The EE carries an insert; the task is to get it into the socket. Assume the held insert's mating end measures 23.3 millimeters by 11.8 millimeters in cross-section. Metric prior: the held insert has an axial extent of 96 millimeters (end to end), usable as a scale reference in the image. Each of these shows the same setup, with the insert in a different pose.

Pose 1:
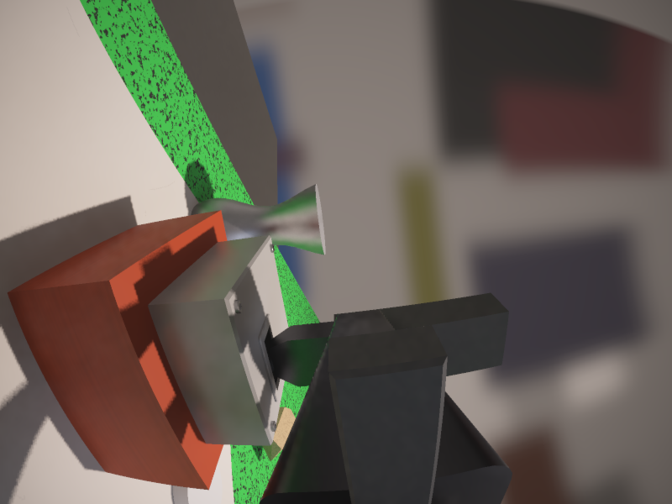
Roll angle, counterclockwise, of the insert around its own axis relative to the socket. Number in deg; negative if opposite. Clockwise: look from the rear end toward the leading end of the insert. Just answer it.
0
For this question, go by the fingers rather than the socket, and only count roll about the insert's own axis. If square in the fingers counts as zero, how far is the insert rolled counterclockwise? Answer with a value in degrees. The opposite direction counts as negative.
0
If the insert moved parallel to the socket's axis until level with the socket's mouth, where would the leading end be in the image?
[273, 358]
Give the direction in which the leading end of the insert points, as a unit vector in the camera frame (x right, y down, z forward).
[-0.99, 0.12, 0.05]

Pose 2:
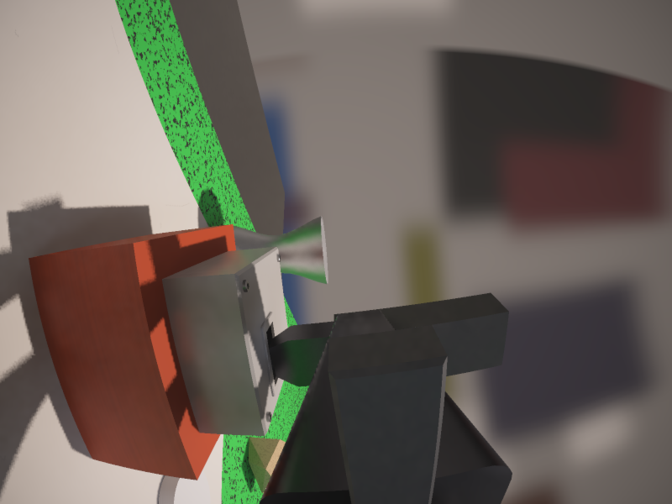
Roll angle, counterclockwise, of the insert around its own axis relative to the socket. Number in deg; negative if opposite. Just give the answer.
10
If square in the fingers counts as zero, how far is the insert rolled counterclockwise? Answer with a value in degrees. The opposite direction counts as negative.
0
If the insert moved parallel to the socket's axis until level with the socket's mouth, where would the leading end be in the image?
[271, 358]
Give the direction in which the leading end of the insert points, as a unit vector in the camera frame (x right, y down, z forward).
[-0.99, 0.12, 0.05]

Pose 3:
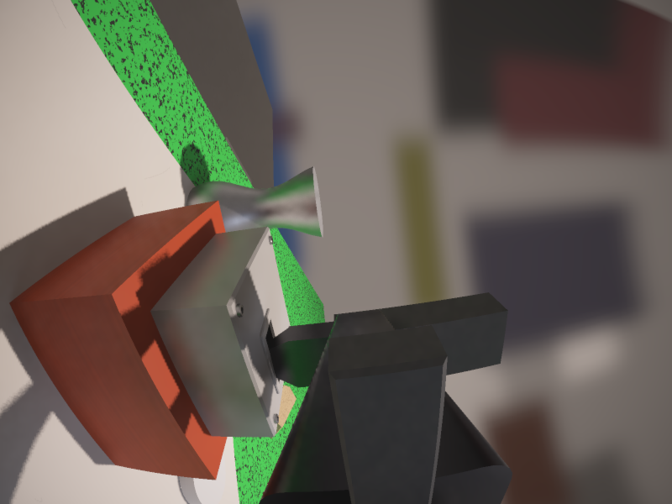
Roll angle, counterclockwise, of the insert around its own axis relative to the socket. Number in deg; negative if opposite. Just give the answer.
-5
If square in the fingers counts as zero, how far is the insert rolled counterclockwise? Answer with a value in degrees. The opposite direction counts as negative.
0
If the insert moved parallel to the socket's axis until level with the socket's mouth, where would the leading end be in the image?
[272, 358]
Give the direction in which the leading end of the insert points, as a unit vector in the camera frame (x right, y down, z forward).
[-0.99, 0.12, 0.01]

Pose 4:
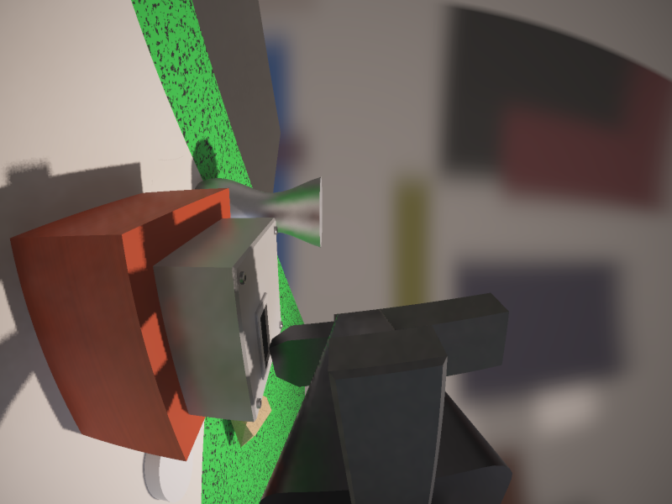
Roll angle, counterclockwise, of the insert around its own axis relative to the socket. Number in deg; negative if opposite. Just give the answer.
0
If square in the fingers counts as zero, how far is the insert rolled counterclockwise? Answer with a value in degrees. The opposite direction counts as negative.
0
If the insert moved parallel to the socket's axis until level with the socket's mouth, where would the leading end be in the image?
[265, 357]
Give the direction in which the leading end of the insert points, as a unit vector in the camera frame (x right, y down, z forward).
[-0.99, 0.12, 0.05]

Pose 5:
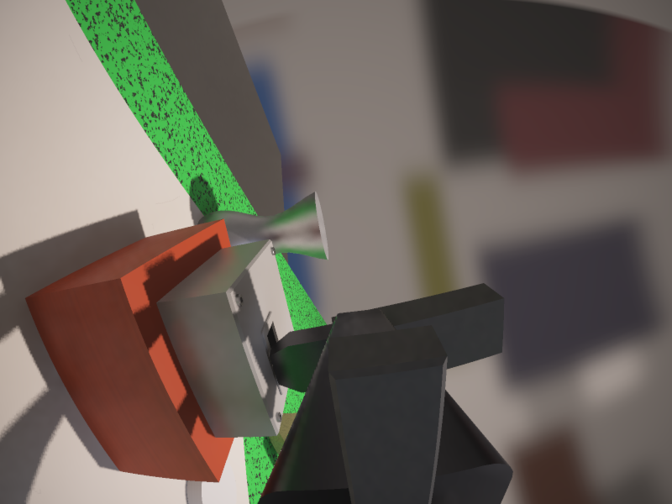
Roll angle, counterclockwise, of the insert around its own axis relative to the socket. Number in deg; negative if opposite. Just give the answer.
0
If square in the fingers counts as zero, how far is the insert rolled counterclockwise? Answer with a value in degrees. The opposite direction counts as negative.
-2
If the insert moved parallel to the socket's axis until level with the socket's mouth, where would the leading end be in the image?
[273, 365]
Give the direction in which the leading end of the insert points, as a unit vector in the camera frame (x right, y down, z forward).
[-0.98, 0.19, -0.01]

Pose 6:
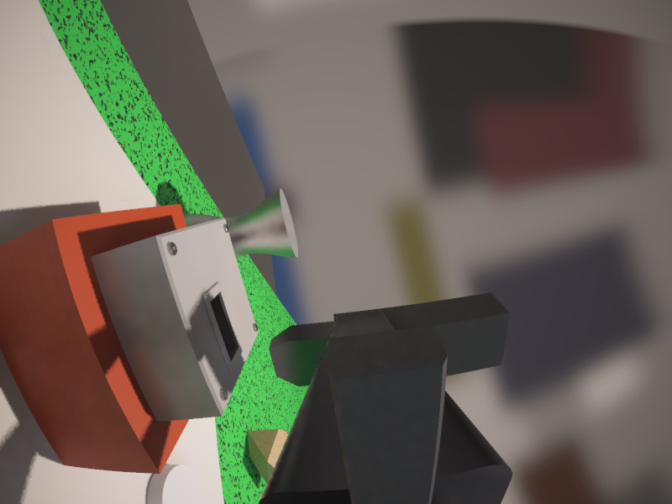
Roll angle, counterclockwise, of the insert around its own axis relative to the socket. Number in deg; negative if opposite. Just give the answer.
9
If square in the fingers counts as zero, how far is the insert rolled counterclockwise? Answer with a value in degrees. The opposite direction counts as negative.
2
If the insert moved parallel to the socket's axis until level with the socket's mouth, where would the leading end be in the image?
[242, 363]
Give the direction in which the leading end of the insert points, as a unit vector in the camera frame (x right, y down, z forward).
[-0.99, 0.12, 0.05]

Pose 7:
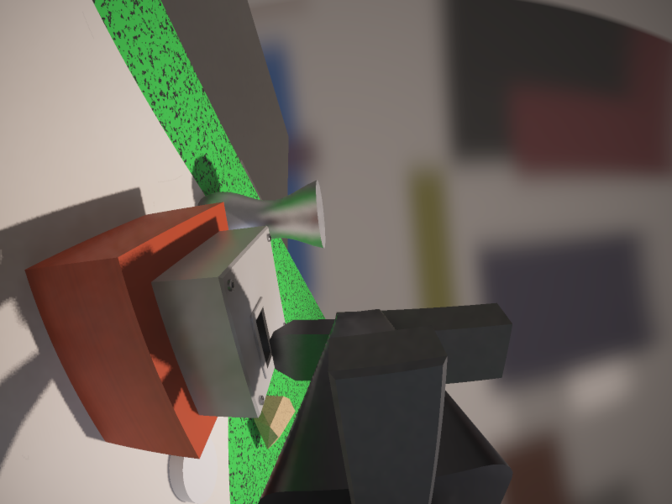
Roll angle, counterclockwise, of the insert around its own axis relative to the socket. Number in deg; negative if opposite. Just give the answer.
0
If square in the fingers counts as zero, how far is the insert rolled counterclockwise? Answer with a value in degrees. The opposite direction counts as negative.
0
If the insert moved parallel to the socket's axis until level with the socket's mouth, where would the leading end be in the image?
[260, 350]
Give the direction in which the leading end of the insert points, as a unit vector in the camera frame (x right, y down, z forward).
[-0.99, 0.05, 0.12]

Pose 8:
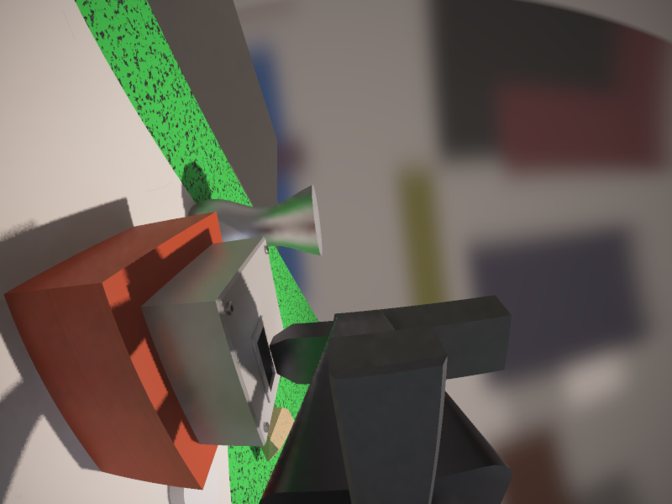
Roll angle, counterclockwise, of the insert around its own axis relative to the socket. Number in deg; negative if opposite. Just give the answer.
0
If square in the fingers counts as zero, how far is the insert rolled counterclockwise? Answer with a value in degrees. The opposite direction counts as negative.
0
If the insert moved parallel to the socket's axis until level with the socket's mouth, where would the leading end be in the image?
[268, 355]
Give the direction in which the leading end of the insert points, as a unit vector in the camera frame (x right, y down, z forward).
[-0.99, 0.11, 0.12]
